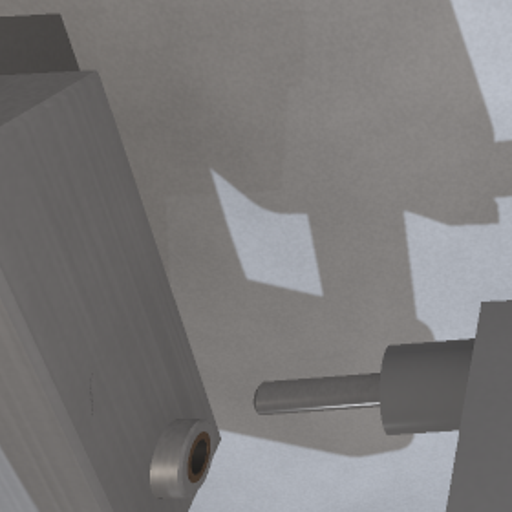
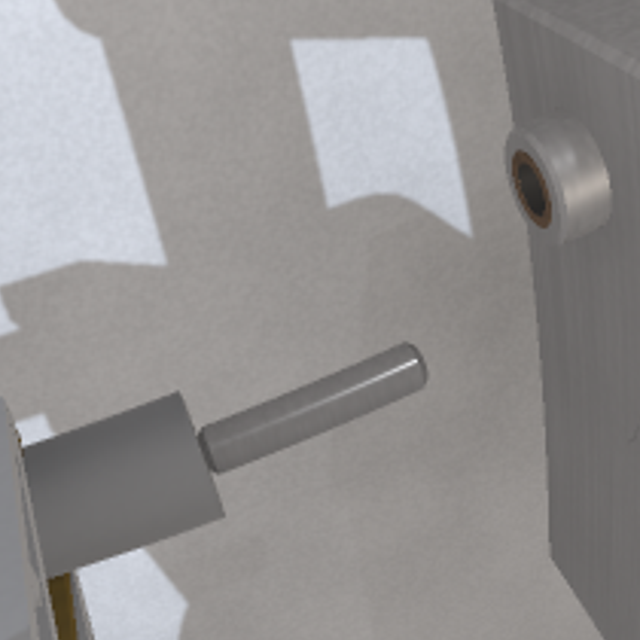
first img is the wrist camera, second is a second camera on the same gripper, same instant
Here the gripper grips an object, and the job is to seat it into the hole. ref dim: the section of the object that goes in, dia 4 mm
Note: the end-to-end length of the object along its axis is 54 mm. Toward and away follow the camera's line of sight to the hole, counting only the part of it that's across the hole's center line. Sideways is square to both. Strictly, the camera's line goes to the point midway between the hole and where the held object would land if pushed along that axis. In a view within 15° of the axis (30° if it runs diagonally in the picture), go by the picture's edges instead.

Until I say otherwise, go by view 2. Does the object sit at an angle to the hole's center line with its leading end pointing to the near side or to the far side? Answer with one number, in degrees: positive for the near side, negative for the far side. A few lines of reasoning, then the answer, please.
If it were straight, the object would be seen about 77° from end-on
It's seen about 79° from end-on
Its rear end leans 79 - 77 = 2° to the far side, so its leading end points to the near side
=> 2

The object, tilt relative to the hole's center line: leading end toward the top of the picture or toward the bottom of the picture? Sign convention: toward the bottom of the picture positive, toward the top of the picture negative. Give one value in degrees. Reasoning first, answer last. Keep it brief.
Leading end at [421, 362]
30 mm back along its center line: [54, 506]
If it were straight, that would be at [47, 492]
The difference has a component of 16.2 px toward the bottom of the picture
At about 12.7 px/mm, that's 16.2 / 12.7 = 1.3 mm
Its rear end leans asin(1.3 / 30) = 2° that way, so its leading end points toward the top of the picture
=> -2

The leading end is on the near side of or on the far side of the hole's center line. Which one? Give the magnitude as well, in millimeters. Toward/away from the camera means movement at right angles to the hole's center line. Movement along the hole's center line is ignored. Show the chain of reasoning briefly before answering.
View 2: leading end at [421, 362], hole at [531, 189]
View 1: leading end at [258, 398], hole at [199, 456]
Let g be the gap along the axis, d the offset away from view 2's camera, and s the offset downward in view 2
s ≈ 8.8 mm
In view 2 it looks 12.4 mm out along the axis: 0.93 g + 0.36 d - 0.02 s = 12.4
In view 1 it looks -6.4 mm across the axis (down is positive): -1.0 d + 0.03 s = -6.4
Solving: g = 10.9 mm, d = 6.7 mm
=> far side, 6.7 mm

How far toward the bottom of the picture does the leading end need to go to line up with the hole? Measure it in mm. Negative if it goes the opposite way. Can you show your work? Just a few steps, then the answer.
Leading end at [421, 362], hole at [531, 189]
Gap along the axis ≈ 10.9 mm
Pushed straight in, it lands at [544, 308]
Its miss has a component of 114.1 px toward the bottom of the picture
Scale that way ≈ 12.98 px/mm
Offset = 114.1 / 12.98 = 8.8 mm
=> -8.8

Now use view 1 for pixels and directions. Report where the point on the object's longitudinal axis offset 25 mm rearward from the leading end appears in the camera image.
[442, 384]

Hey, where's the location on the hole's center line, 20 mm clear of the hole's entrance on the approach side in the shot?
[338, 452]

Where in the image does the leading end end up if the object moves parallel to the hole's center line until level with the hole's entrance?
[178, 401]
